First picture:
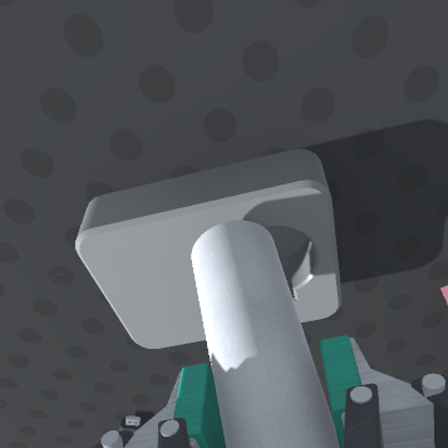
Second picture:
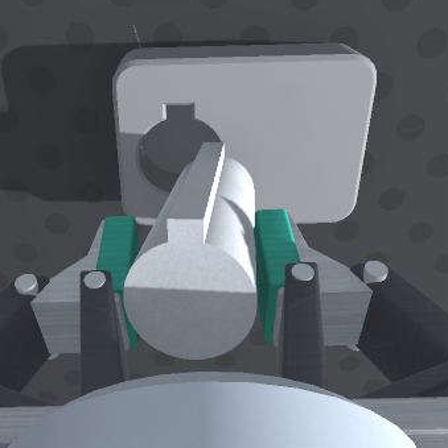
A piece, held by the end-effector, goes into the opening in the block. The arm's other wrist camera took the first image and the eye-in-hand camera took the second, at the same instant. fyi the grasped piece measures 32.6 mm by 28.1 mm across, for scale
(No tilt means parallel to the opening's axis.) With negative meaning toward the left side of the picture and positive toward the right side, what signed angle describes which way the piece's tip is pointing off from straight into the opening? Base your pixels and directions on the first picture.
-8.8°
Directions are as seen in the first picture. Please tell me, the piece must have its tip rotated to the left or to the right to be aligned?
To the right.
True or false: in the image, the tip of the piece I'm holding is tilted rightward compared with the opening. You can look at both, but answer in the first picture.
False
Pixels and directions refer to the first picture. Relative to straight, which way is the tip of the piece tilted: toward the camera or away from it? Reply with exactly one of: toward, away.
toward
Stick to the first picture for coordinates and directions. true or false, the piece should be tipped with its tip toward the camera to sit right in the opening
false
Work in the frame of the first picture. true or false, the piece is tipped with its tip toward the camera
true
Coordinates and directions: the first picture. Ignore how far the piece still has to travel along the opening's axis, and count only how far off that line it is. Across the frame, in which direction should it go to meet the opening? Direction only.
right
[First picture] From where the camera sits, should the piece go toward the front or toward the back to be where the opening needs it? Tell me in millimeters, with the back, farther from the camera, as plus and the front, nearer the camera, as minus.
+10 mm
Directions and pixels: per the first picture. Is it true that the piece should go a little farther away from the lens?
Yes
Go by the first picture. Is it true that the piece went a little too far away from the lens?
No
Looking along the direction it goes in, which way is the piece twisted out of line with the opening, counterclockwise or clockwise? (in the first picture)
It's twisted 1.9° counterclockwise out of line.
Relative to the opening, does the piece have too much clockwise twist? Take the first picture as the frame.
No.
